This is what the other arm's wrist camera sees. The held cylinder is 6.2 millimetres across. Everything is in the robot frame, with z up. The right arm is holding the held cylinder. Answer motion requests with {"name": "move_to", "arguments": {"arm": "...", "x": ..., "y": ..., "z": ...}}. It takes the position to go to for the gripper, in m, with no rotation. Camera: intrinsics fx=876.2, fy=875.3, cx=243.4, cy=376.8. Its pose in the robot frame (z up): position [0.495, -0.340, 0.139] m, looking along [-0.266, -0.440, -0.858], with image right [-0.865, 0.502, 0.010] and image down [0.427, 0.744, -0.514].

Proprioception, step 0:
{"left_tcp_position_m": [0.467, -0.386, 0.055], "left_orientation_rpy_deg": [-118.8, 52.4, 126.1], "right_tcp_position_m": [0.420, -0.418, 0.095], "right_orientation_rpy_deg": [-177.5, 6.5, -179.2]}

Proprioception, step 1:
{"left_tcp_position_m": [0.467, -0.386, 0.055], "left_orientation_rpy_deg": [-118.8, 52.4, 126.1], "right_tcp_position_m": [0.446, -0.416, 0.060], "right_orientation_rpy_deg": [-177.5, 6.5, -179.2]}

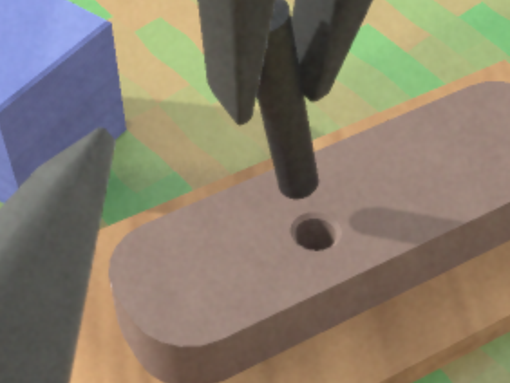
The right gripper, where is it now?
[0.446, -0.416, 0.060]
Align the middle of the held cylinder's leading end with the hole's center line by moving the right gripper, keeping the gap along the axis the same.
{"name": "move_to", "arguments": {"arm": "right", "x": 0.446, "y": -0.411, "z": 0.060}}
